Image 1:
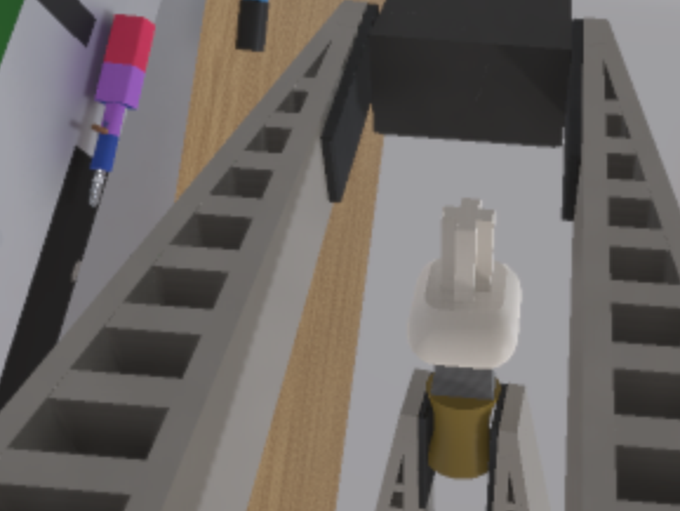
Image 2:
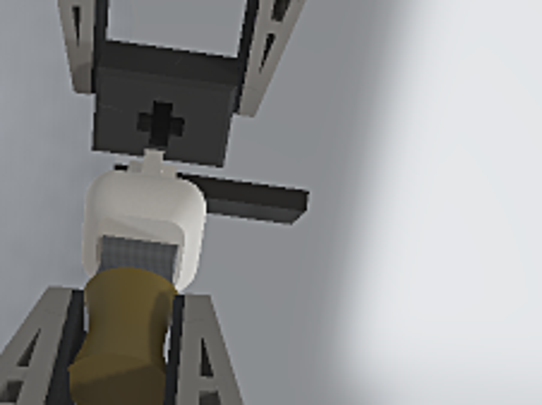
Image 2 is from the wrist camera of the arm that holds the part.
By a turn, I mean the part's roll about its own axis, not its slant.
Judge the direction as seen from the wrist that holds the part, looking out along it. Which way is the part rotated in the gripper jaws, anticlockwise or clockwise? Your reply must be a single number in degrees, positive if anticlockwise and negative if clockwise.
-5.2
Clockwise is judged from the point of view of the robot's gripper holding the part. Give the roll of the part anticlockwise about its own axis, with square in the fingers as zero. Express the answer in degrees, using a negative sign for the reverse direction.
-5.2
